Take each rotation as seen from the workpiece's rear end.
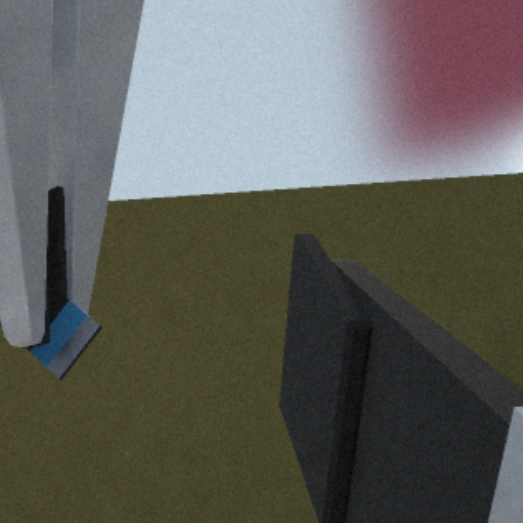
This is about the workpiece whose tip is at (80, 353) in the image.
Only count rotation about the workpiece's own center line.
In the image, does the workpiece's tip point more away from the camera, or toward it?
toward

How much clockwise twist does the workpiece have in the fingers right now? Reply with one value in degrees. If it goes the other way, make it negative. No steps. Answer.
-16

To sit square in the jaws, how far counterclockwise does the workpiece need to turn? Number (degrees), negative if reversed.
-16
